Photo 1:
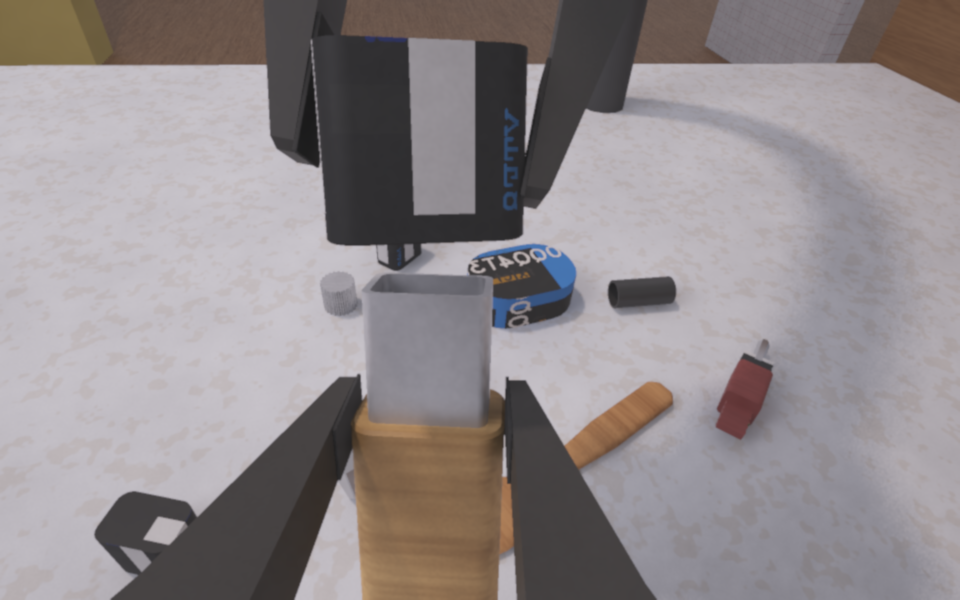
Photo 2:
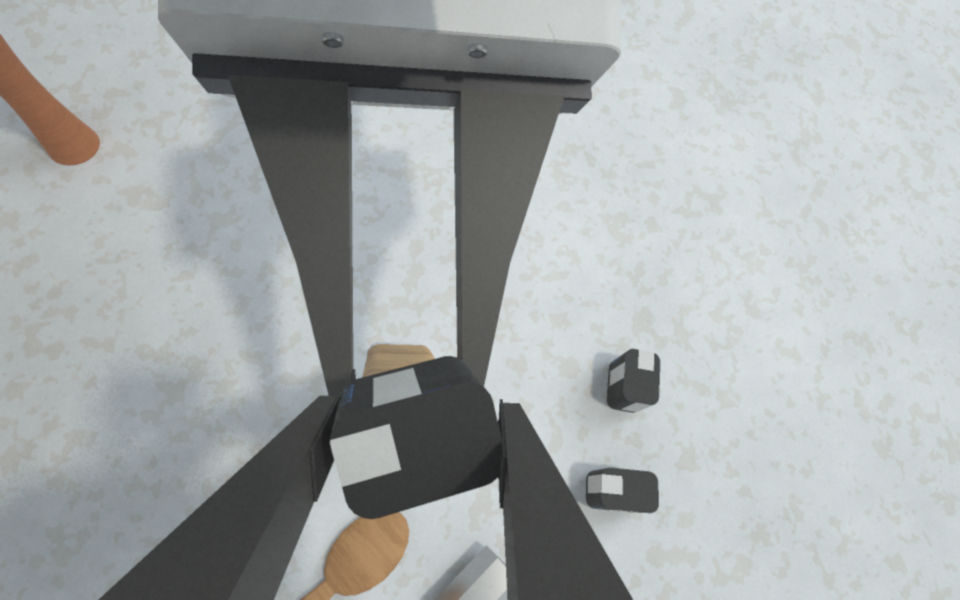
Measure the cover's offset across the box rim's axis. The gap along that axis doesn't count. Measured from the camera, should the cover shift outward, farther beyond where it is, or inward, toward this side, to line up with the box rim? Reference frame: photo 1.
Outward

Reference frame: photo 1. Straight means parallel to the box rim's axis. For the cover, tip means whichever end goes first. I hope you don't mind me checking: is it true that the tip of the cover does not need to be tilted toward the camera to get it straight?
Yes

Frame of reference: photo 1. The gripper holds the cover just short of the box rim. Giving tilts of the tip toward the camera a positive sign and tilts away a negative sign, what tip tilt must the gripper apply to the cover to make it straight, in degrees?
-2.0°

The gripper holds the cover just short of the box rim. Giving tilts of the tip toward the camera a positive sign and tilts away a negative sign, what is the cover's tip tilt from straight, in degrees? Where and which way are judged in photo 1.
+2.0°

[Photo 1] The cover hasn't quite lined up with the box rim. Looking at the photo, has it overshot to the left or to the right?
It has overshot to the left.

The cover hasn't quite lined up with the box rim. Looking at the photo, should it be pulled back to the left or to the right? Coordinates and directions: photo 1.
It should be pulled back to the right.

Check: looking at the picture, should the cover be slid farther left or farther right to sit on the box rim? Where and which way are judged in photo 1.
Farther right
